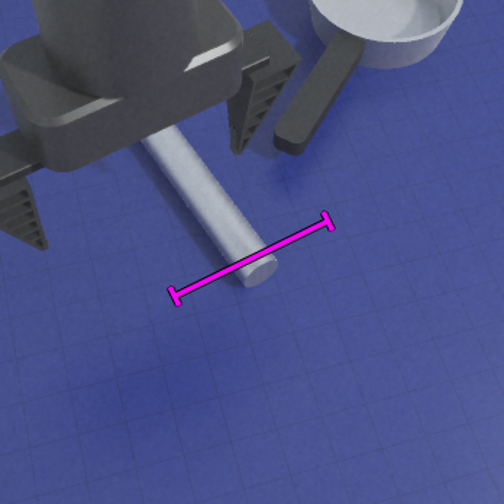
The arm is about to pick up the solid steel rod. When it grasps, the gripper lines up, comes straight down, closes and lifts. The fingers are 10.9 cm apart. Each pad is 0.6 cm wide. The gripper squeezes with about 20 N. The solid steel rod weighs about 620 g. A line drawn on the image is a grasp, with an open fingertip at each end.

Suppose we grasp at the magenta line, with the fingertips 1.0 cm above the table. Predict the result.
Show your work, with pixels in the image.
Open fingertips: (174, 296) and (327, 221)
Way in: clear.
The fingers overlap it by 1.5 cm from their tips.
Width at the pads: 2.5 cm
Once gripped, the pads press on it about 5° from head-on.
Weight: about 620 g
Center of mass: (191, 178), 6.8 cm horizontally from the middle of where it's gripped
That's more twist than the pads can resist.
Answer: It swings in the fingers, since they grip too far from its center of mass.
